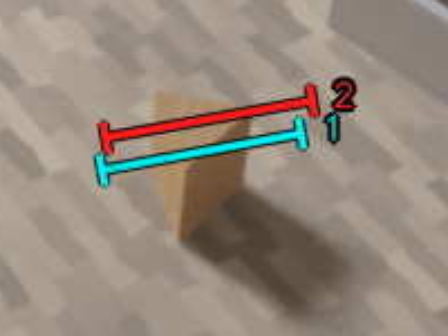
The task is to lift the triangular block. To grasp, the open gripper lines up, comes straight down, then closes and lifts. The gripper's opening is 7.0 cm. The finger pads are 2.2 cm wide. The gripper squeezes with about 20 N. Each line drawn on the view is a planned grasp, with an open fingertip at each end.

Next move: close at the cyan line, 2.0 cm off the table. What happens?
It's held firmly, and lifts cleanly.
